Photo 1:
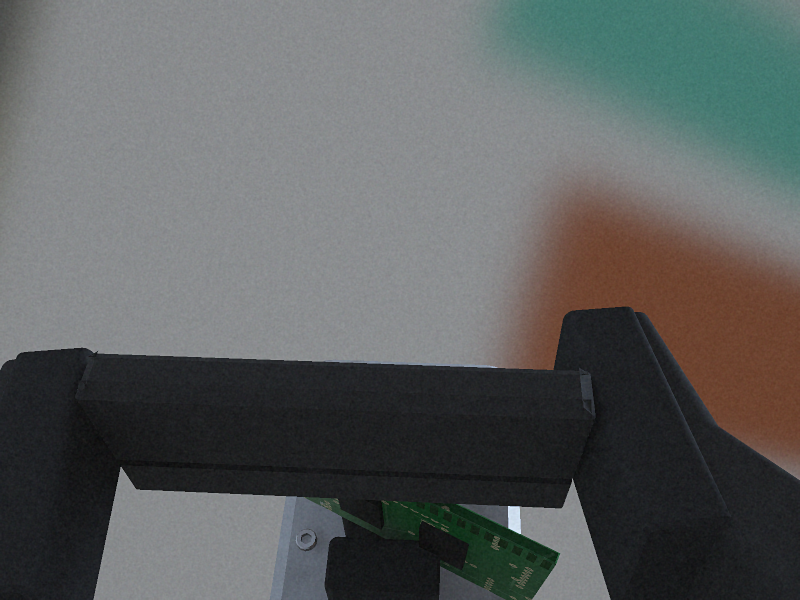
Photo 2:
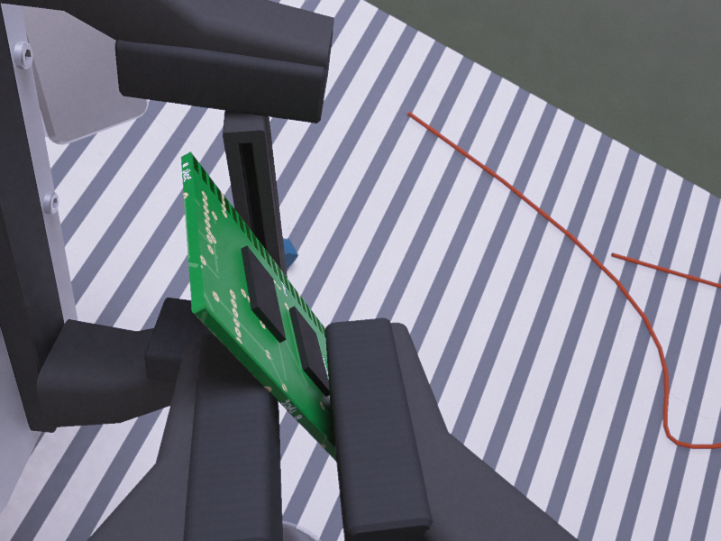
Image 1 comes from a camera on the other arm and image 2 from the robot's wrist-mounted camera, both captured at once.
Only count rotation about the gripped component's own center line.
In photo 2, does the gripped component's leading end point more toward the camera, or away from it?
Away

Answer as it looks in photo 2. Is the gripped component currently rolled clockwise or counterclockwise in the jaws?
Counterclockwise
